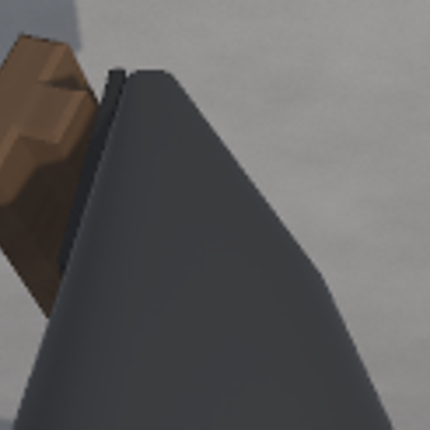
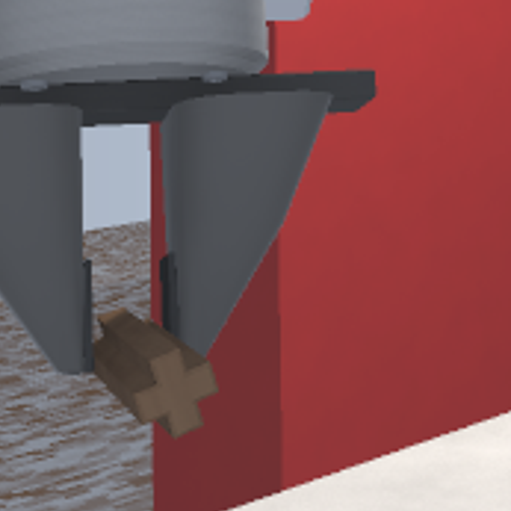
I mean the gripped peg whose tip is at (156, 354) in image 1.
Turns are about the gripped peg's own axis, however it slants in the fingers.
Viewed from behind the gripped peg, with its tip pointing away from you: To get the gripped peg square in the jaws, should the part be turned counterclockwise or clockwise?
counterclockwise
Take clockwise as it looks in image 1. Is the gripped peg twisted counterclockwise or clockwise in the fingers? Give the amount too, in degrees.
clockwise, 17°
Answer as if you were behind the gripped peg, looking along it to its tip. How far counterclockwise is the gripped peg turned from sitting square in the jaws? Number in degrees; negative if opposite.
-17
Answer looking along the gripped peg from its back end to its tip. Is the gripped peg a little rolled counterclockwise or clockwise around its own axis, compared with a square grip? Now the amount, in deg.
clockwise, 17°
